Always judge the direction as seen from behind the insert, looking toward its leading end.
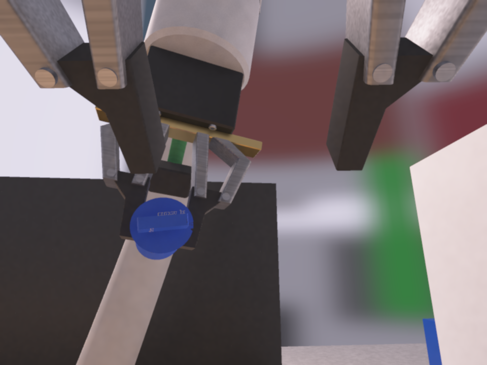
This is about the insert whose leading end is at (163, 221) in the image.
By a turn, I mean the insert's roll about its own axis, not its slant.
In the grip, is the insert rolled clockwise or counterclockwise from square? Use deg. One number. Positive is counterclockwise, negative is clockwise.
-15.8

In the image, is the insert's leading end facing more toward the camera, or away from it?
Toward

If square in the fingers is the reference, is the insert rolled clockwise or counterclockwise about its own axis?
Clockwise
